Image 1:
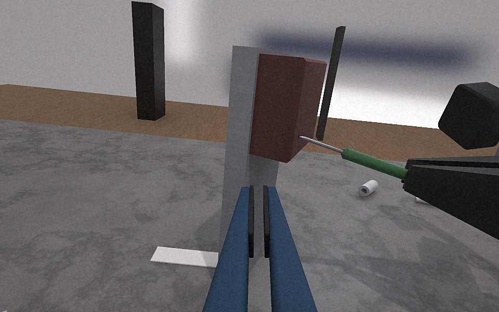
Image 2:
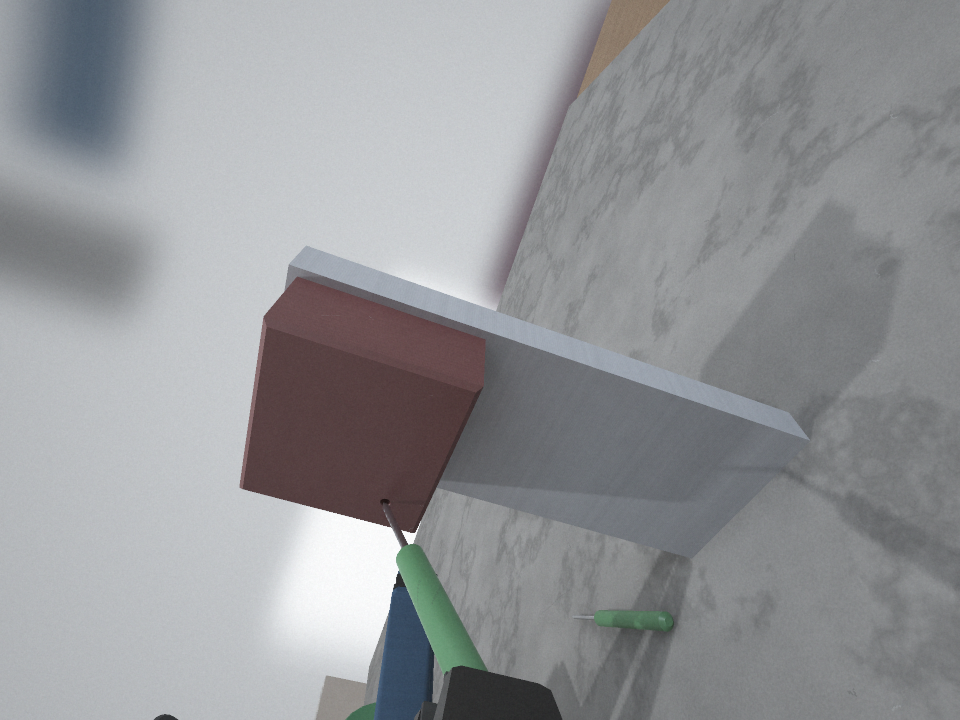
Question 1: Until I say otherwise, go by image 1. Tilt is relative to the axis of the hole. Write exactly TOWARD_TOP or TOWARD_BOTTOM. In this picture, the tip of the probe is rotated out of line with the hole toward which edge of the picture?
TOWARD_TOP
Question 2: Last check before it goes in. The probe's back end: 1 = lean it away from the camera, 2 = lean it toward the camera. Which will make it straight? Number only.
2
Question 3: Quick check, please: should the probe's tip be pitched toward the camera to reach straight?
No
